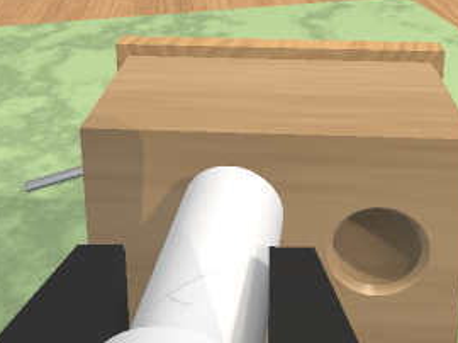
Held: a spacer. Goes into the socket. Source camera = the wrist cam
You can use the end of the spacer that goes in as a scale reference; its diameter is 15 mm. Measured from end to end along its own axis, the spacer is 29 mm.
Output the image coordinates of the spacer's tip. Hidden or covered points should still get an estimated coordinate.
[233, 209]

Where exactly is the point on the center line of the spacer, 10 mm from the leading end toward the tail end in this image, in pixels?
[217, 266]

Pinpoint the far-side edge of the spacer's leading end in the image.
[237, 251]

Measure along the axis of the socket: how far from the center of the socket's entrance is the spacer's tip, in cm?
1.04 cm

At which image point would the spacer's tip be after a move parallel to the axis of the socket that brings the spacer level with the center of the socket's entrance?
[239, 166]

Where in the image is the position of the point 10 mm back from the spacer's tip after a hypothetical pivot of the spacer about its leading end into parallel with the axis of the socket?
[225, 263]

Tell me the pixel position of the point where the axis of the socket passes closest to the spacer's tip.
[389, 305]

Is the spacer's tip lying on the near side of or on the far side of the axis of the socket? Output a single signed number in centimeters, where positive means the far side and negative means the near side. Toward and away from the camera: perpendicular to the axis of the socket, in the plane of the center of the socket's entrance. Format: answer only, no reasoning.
-1.72

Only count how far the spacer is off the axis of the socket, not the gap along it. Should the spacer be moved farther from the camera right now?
Yes

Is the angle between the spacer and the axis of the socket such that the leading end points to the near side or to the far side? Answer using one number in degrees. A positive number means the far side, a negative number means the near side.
-2

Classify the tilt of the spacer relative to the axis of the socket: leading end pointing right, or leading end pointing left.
right

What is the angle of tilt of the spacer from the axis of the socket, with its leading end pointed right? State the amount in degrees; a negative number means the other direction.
6
